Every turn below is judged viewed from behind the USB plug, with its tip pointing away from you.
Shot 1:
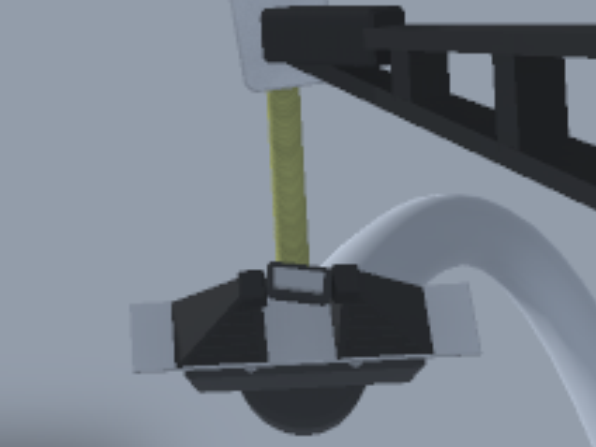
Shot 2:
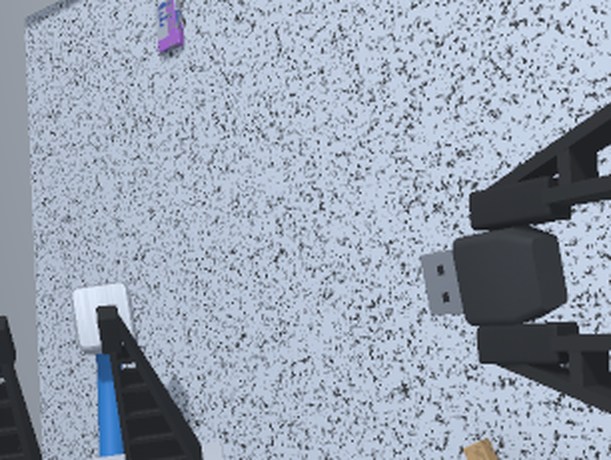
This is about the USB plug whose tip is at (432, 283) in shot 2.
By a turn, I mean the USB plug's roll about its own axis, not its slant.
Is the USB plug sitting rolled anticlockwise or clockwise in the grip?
anticlockwise
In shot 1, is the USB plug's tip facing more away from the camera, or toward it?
toward
